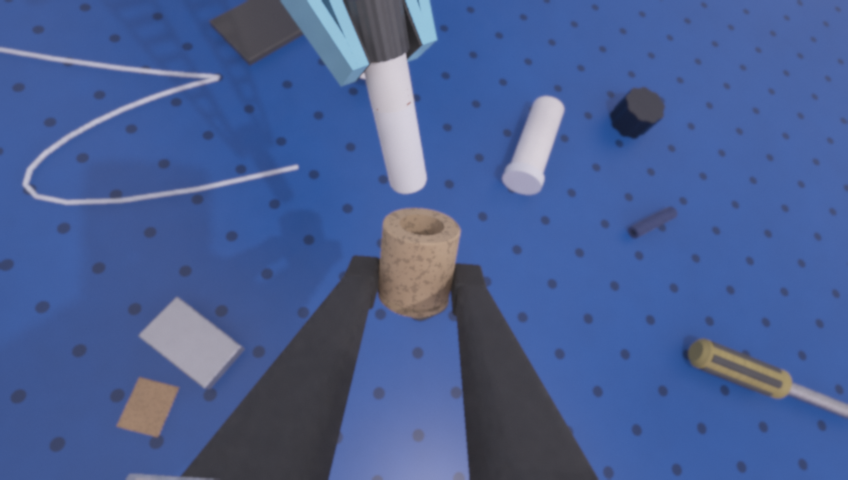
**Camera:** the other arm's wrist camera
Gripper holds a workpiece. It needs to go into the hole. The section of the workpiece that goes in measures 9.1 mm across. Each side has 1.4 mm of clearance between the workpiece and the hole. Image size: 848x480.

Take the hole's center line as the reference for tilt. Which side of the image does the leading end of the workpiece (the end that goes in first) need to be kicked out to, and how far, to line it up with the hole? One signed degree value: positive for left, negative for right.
14°
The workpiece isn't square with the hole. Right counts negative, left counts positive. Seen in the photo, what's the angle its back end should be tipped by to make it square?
-14°
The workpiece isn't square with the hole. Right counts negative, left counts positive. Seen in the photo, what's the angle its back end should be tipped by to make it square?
-14°
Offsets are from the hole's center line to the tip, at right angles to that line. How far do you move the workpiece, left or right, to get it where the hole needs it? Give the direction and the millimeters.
5 mm right
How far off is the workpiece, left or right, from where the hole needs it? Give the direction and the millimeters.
5 mm left
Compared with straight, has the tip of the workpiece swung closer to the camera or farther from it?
farther
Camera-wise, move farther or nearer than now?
Farther
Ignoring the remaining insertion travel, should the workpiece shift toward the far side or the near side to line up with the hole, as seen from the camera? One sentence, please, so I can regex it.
It should shift toward the far side.
